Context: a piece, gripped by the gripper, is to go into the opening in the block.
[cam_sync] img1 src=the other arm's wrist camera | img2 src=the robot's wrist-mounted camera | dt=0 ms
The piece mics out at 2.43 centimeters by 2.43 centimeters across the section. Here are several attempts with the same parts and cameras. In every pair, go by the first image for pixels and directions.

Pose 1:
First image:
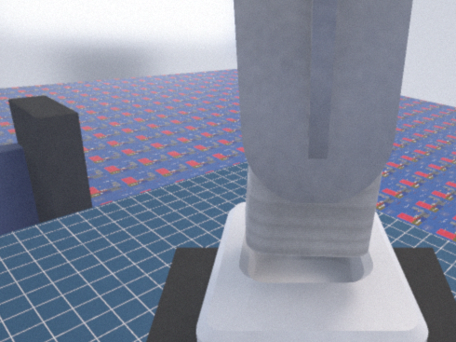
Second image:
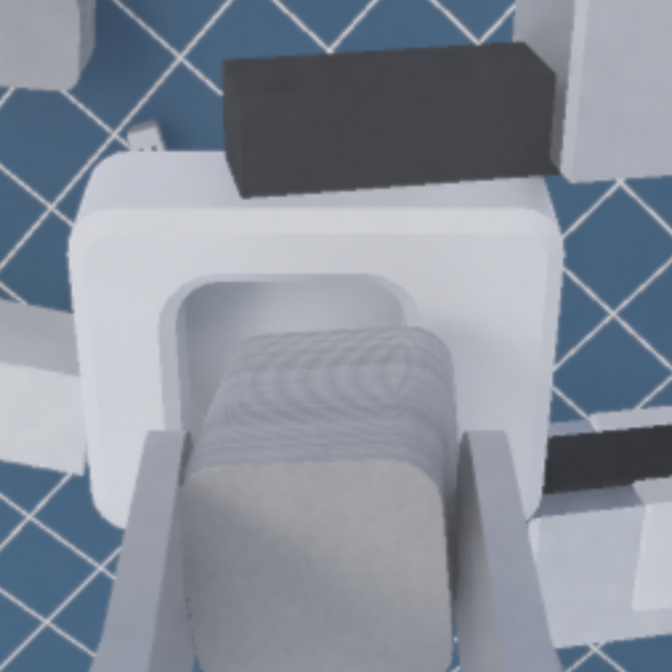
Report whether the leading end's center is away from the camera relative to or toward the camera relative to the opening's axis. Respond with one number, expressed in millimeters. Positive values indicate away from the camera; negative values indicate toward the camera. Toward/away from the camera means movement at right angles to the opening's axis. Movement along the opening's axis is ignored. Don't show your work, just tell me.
-6.1
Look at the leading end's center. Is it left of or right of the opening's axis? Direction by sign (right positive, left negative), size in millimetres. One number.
-0.6
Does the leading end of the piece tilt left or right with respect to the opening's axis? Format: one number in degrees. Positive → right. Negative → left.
-5
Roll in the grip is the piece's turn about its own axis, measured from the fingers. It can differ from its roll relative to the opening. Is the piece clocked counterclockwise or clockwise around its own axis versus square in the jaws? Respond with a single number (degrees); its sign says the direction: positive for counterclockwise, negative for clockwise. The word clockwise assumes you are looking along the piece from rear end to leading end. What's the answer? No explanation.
+6
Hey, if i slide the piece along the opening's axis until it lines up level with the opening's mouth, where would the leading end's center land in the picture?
(301, 258)
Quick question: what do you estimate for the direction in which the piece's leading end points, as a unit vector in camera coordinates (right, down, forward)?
[-0.10, 0.95, 0.30]

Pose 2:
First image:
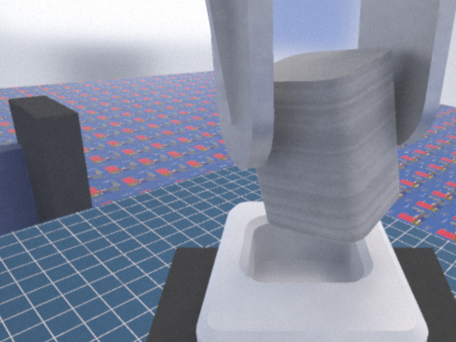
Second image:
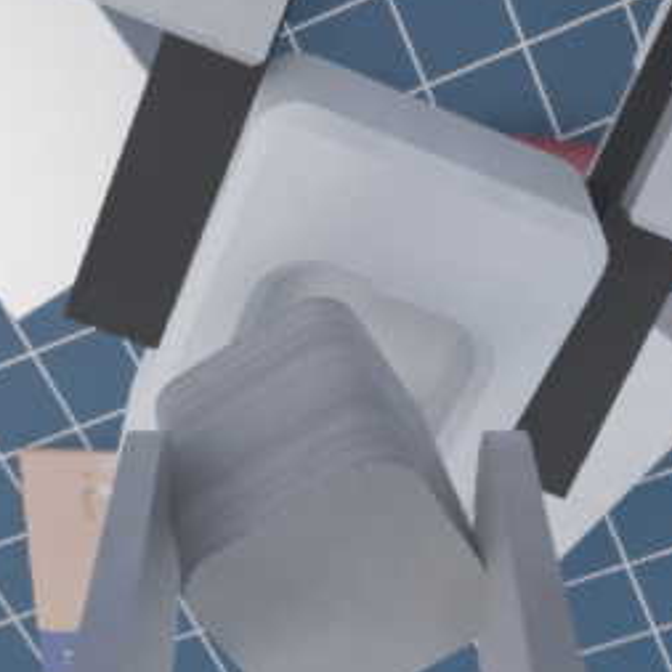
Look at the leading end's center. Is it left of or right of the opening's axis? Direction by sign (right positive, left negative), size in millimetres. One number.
+6.3
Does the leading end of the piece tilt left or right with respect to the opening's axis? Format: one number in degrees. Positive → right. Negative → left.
+10
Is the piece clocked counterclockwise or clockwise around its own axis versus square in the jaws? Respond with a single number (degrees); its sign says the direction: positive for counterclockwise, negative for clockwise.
+30
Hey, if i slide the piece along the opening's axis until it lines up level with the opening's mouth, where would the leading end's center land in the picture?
(331, 244)
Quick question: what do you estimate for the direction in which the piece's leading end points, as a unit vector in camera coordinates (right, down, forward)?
[0.17, 0.88, 0.44]

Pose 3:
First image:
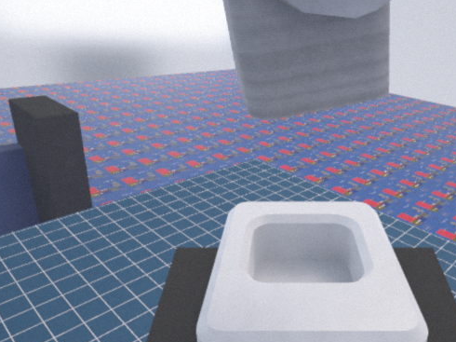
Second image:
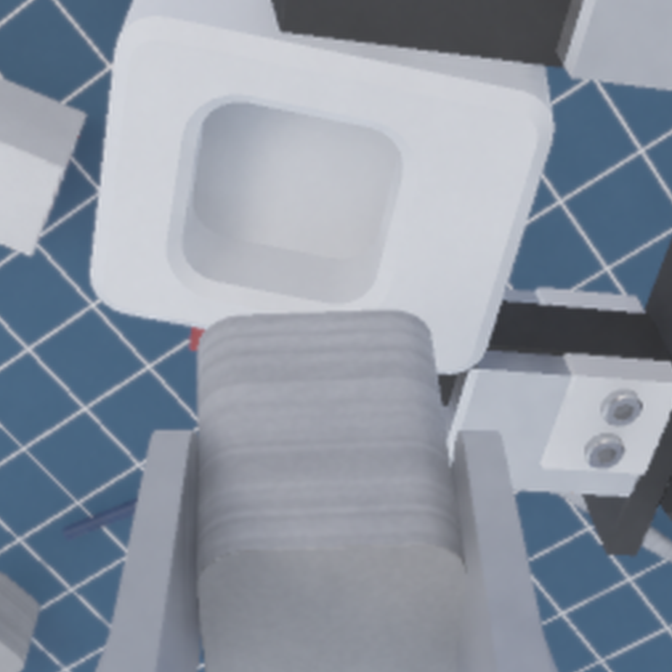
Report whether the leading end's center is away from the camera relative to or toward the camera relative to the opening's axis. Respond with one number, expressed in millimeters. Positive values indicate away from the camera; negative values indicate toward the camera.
-5.6
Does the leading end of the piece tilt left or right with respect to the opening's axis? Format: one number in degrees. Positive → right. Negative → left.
+7
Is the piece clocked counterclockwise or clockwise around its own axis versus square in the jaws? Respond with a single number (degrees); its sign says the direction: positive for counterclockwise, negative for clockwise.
0
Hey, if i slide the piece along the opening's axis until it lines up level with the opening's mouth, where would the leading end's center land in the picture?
(304, 257)
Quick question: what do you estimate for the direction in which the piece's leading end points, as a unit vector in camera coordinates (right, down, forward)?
[0.13, 0.85, 0.51]
